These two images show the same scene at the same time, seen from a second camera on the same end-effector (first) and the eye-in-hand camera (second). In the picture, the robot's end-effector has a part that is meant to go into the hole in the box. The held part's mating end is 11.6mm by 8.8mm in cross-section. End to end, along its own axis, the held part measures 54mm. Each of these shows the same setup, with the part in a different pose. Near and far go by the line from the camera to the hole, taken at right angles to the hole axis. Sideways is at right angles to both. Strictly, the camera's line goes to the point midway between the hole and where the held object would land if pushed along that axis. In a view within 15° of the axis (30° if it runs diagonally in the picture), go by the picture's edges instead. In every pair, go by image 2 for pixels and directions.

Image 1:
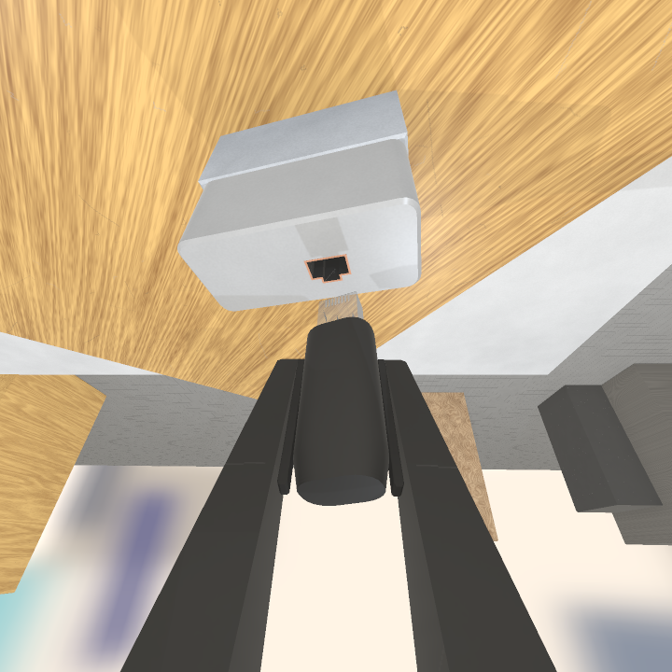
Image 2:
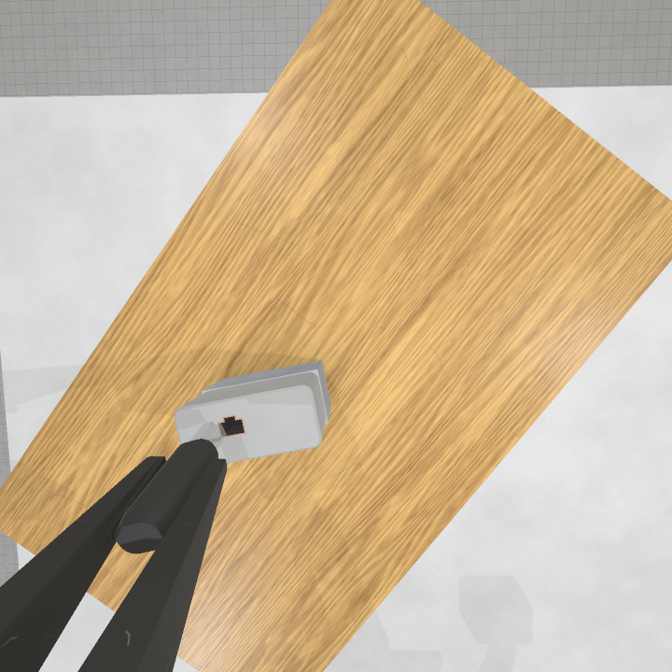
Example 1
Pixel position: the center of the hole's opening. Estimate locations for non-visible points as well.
(231, 428)
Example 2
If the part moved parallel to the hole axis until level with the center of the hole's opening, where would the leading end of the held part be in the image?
(223, 422)

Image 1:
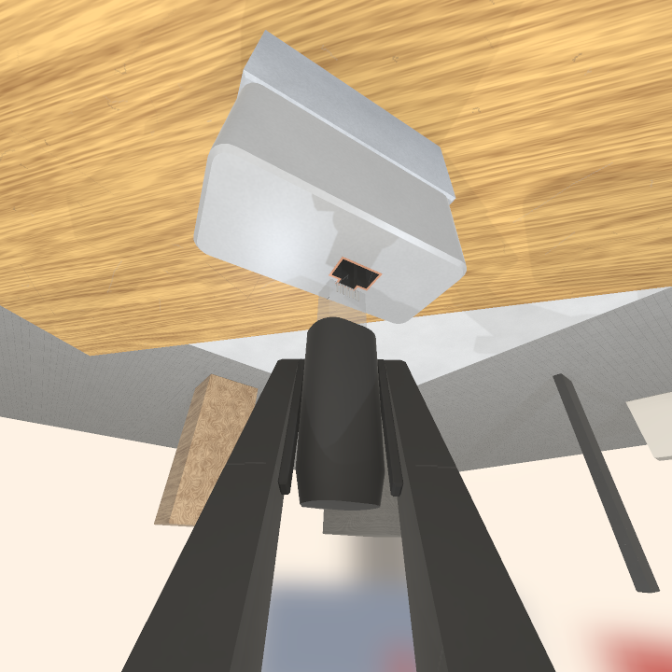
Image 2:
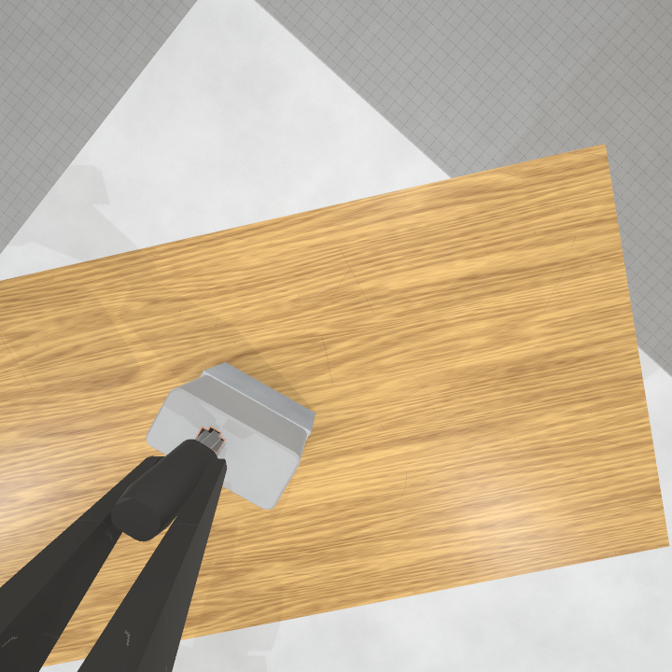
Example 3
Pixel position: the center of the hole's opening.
(209, 440)
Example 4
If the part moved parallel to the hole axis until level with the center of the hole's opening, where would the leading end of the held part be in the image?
(217, 437)

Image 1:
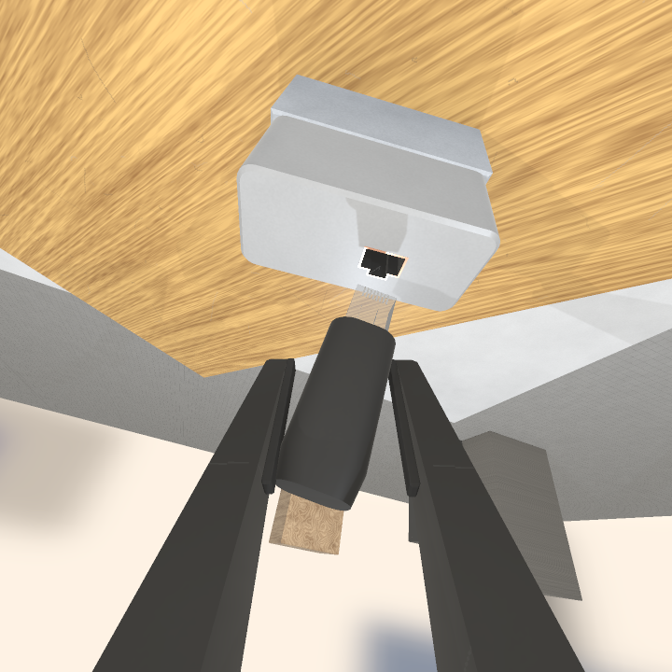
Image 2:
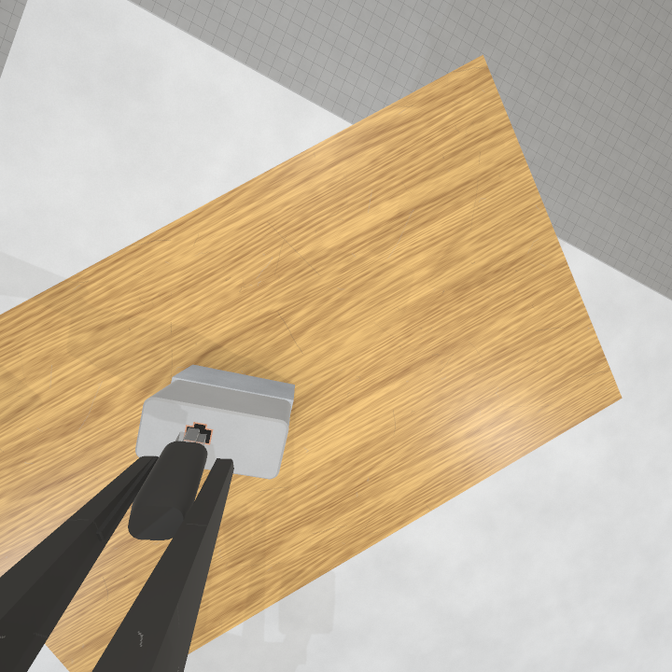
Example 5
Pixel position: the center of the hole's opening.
(198, 434)
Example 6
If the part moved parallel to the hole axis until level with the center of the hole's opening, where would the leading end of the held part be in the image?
(200, 428)

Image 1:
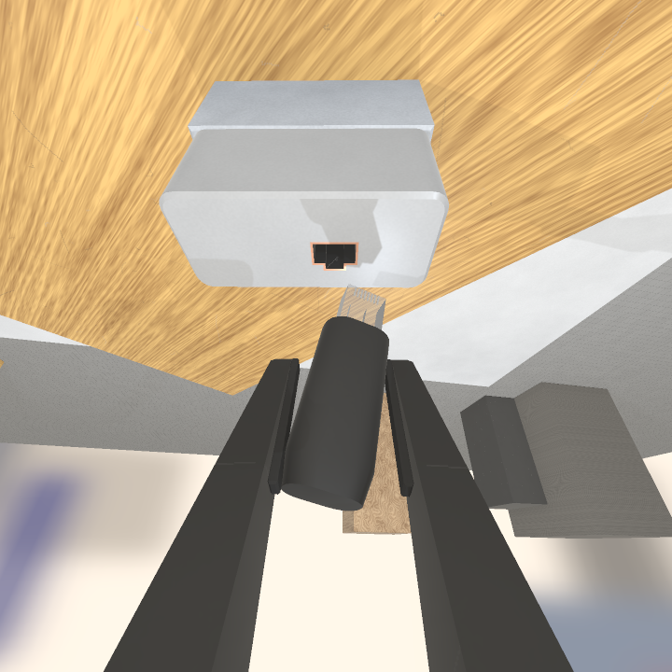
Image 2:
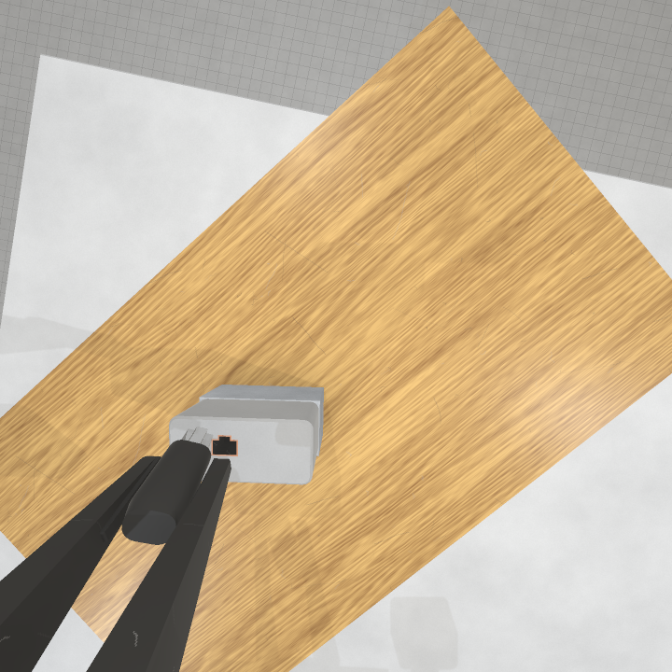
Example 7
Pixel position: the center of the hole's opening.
(224, 447)
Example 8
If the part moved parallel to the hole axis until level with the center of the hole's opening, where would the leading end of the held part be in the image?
(207, 430)

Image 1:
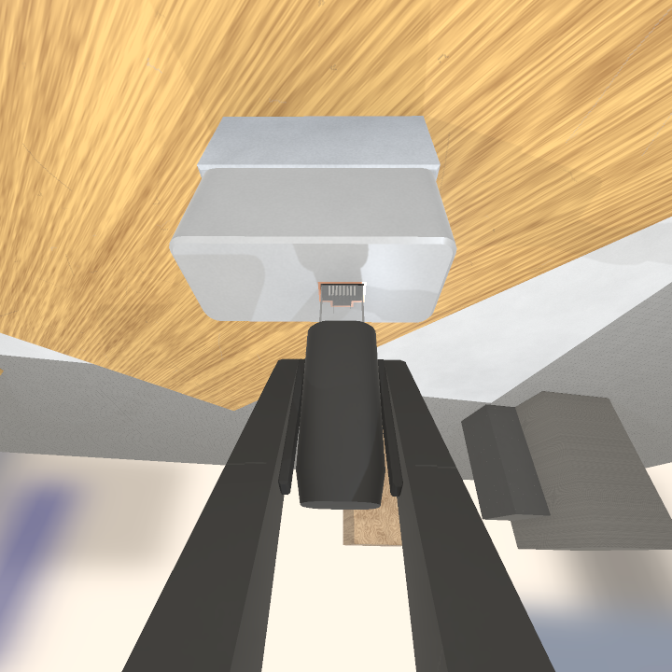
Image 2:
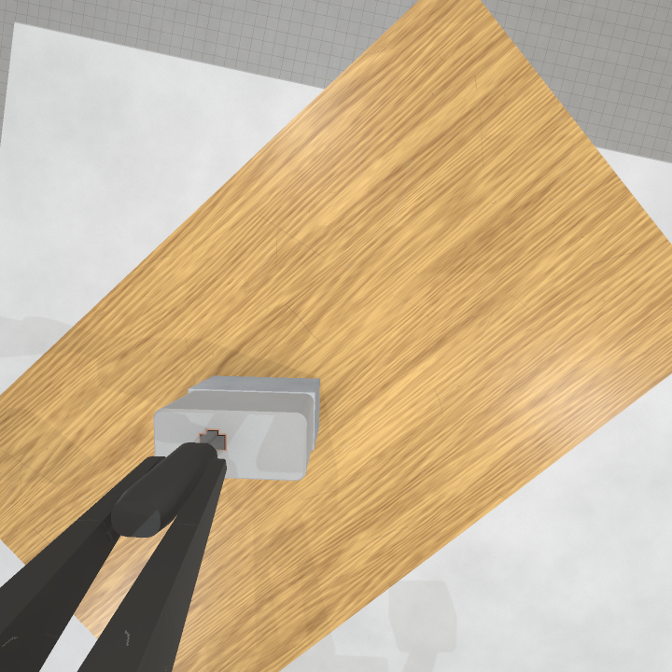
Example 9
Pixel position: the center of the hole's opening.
(212, 442)
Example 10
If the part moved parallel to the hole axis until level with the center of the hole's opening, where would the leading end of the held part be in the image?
(212, 442)
